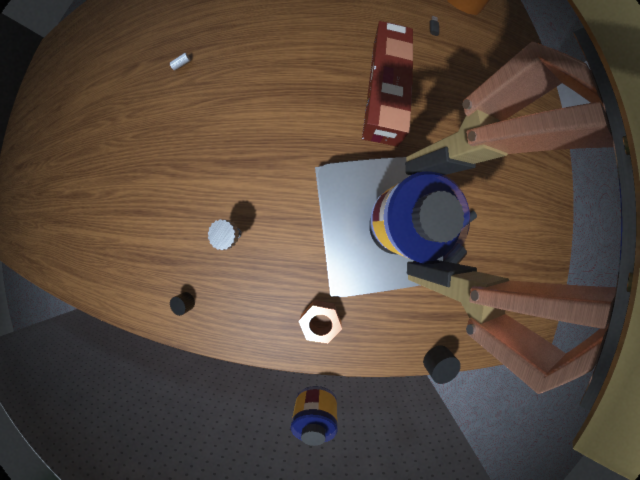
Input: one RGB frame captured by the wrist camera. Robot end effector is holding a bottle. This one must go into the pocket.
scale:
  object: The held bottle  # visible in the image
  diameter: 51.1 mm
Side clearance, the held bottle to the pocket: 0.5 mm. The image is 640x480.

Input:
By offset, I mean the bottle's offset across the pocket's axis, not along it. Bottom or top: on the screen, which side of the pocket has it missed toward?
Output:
top
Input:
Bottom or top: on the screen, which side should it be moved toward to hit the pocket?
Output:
bottom
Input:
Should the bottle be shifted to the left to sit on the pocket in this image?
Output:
No
